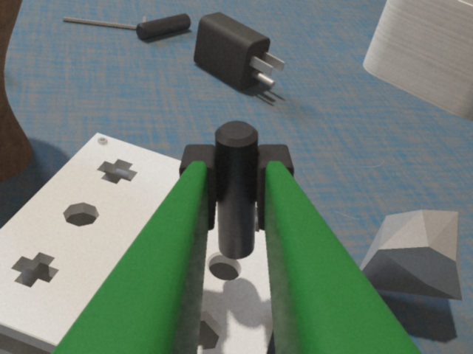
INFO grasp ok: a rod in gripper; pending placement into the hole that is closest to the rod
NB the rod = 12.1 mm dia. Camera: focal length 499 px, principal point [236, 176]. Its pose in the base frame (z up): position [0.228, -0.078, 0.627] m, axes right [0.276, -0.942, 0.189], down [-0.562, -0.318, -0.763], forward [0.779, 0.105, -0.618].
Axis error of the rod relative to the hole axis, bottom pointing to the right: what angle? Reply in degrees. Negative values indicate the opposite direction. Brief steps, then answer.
Bottom at [236, 248]
30 mm back along its center line: [236, 179]
If it were straight, that would be at [255, 181]
The difference has a component of 18.8 px to the left
At about 3.37 px/mm, that's 18.8 / 3.37 = 5.6 mm
Its rear end leans asin(5.6 / 30) = 11° that way, so its bottom points to the right
Final answer: +11

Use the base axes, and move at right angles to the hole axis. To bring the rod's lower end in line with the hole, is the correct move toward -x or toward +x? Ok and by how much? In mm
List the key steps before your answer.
Move to the right ≈ -2.1 mm, along [0.09, -1.00, 0.00]
Move further from the camera ≈ 6.8 mm, along [1.00, 0.09, 0.00]
x: -2.1 × 0.09 + 6.8 × 1.0 = 6.6 mm
Final answer: 6.6 mm +x

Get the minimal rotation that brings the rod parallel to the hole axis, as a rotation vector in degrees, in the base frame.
[10, 3, 0]

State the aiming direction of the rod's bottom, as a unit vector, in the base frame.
[0.05, -0.18, -0.98]

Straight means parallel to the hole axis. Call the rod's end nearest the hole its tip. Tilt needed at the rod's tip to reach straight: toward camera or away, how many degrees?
Toward, 2°

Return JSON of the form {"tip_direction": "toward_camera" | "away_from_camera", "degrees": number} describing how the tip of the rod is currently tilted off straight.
{"tip_direction": "away_from_camera", "degrees": 2}

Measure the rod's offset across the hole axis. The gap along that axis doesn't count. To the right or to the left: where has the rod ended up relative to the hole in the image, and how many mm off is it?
To the right, 2.1 mm

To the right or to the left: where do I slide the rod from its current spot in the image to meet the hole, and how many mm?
To the left, 2.1 mm

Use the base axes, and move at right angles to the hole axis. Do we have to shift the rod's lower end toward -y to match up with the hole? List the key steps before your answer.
Move to the right ≈ -2.1 mm, along [0.09, -1.00, 0.00]
Move further from the camera ≈ 6.8 mm, along [1.00, 0.09, 0.00]
y: -2.1 × -1.0 + 6.8 × 0.09 = 2.7 mm
Final answer: No

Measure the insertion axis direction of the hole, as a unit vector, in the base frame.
[0.00, 0.00, -1.00]

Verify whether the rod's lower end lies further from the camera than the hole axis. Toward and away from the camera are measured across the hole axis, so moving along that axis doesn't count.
No

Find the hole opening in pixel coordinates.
[225, 265]

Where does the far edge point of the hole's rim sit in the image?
[228, 253]

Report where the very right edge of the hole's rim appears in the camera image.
[241, 270]

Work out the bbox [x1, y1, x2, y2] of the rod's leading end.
[223, 239, 249, 259]

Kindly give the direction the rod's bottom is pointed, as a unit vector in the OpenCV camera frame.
[0.00, 0.78, 0.63]

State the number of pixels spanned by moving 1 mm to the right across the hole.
2.7

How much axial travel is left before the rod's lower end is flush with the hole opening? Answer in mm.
17.0 mm

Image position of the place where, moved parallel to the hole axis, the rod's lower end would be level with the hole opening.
[227, 281]
